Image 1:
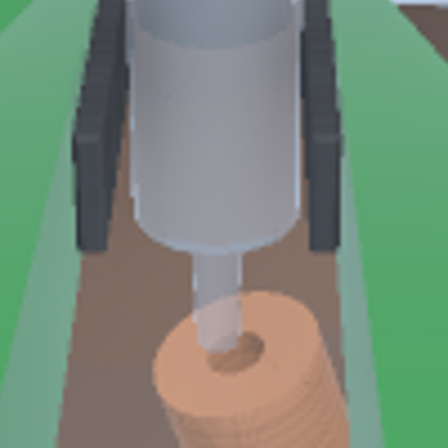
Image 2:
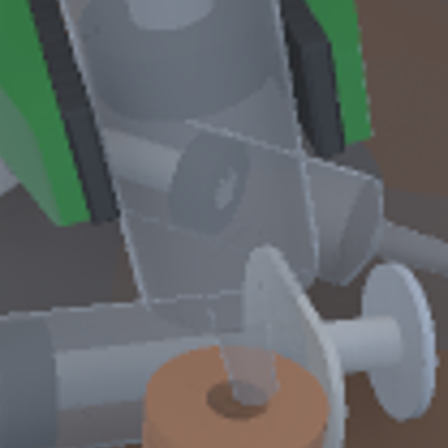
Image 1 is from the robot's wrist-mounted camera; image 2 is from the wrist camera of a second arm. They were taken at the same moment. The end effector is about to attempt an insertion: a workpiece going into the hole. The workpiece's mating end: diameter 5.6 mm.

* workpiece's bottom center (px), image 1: (217, 339)
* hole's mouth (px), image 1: (235, 352)
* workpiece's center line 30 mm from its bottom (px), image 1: (215, 96)
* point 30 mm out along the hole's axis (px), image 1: (151, 133)
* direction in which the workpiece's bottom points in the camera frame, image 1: [0.01, 0.91, 0.41]
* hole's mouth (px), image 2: (237, 399)
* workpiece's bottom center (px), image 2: (255, 389)
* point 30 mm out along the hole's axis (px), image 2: (267, 139)
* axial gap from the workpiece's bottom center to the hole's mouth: 0.17 cm
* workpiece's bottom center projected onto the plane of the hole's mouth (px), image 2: (253, 402)
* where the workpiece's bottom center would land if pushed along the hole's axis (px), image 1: (222, 351)

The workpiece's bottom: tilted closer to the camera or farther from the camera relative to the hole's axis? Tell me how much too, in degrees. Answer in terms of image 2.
farther, 10.3 deg

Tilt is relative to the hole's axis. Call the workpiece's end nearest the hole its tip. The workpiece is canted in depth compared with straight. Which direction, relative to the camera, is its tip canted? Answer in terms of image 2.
Away from the camera

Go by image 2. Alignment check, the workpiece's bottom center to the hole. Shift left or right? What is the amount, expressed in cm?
left, 0.17 cm

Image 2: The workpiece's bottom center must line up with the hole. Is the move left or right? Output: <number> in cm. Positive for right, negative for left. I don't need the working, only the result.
-0.17

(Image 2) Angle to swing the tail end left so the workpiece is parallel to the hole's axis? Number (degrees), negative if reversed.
-13.3

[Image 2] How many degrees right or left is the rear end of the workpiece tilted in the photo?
13.3° left.

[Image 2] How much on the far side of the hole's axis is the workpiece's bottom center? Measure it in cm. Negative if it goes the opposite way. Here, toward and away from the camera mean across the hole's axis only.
-0.01

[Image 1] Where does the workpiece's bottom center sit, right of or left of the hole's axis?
left
